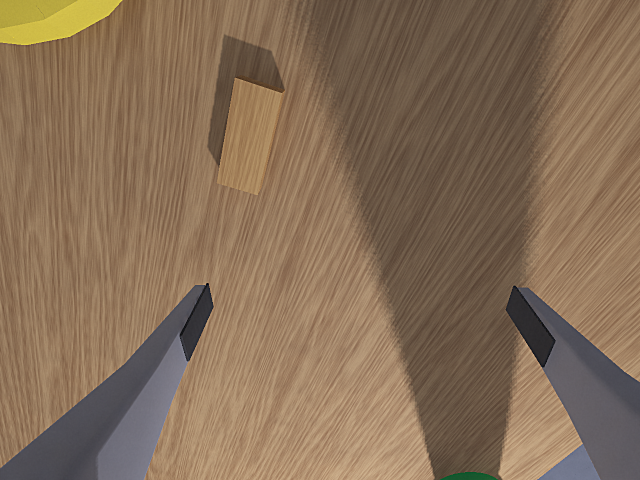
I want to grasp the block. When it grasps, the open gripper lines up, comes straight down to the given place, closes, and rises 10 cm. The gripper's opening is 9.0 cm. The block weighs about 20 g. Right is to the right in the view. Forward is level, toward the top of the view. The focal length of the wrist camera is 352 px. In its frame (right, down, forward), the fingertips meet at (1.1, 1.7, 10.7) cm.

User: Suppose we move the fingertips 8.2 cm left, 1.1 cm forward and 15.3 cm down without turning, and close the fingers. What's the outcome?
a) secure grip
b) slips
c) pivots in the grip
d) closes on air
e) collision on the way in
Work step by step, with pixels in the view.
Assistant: Open fingertips: (157, 137) and (290, 135)
Their height above the table: 0.7 cm
Way in: clear.
The fingers overlap it by 1.0 cm from their tips.
Width at the pads: 2.9 cm
Once gripped, the pads press on it about 5° from head-on.
Weight: about 20 g
Center of mass: (249, 138), 0.1 cm horizontally from the middle of where it's gripped
The pads can hold that.
Answer: a

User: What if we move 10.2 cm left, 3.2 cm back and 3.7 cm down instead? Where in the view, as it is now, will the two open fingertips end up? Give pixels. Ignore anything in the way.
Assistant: (24, 293) and (220, 295)

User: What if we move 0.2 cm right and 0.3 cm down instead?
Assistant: (221, 288) and (512, 291)

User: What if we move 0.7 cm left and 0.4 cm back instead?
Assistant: (191, 304) and (482, 307)
